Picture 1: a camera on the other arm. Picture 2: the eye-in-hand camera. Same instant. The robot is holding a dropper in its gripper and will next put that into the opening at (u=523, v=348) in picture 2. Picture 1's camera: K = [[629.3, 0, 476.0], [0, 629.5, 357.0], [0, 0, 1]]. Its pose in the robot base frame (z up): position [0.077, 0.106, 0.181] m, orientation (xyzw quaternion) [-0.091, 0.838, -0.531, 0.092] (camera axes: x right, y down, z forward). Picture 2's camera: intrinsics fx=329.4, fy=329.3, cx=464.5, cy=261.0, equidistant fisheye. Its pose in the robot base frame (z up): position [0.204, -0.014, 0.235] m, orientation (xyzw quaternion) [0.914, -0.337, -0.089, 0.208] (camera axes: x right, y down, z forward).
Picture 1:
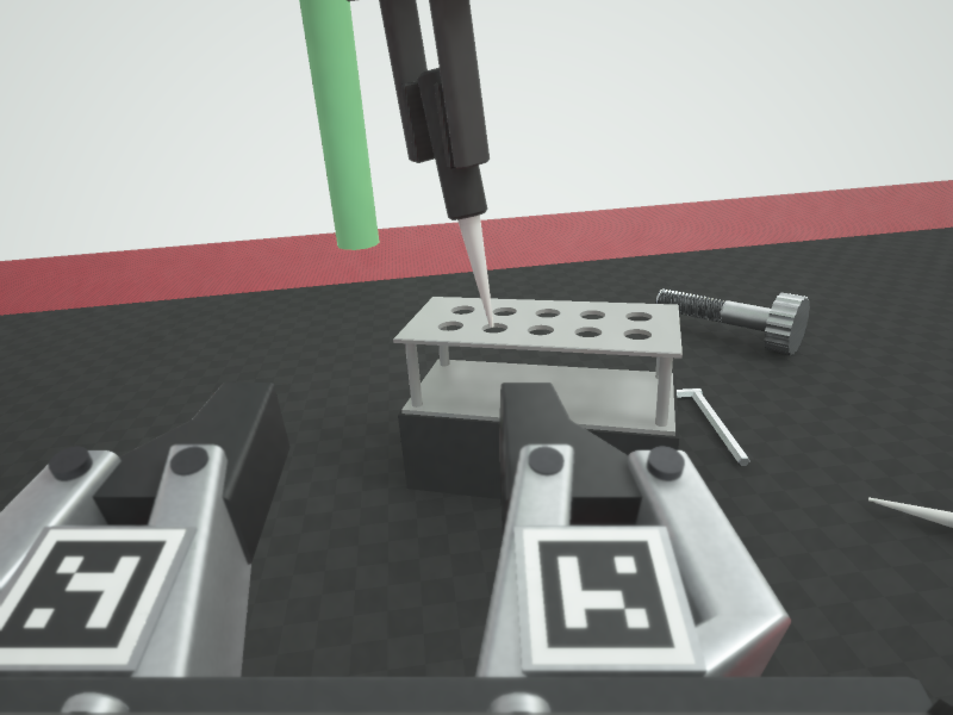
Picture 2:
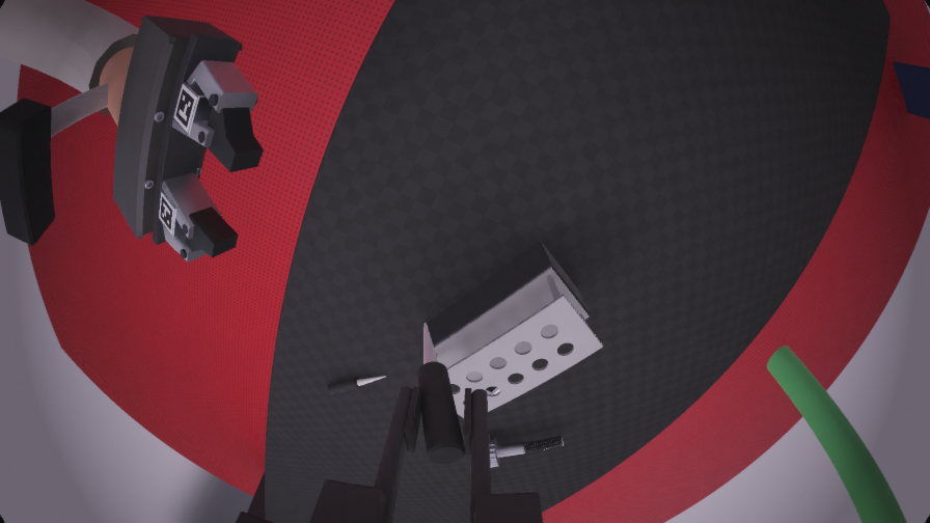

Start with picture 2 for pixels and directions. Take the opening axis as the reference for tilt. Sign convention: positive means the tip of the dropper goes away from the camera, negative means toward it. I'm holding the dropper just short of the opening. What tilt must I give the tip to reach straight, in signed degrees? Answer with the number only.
-2.0
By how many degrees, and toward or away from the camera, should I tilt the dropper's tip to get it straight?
2.0 degrees, toward the camera.
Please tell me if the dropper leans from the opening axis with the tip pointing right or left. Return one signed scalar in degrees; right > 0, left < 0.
-11.8
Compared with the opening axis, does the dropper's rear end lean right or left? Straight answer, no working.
right
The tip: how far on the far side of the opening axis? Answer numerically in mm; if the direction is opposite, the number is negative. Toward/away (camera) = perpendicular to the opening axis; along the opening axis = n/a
-43.0
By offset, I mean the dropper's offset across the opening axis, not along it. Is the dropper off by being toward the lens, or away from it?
Toward the lens, 43.0 mm.
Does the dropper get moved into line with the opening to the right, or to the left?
right
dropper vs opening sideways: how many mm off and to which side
53.8 mm, left
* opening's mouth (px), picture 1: (494, 328)
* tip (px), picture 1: (491, 326)
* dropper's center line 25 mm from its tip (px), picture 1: (475, 248)
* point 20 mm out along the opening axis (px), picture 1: (492, 284)
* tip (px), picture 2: (425, 323)
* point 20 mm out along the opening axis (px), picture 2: (527, 370)
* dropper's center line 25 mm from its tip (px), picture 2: (429, 356)
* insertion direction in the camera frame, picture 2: [0.02, -0.44, 0.90]
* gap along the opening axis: 28.6 mm
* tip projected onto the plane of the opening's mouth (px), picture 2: (431, 293)
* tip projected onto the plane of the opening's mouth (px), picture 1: (495, 405)
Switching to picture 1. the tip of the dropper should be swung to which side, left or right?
left
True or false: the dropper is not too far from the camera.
True
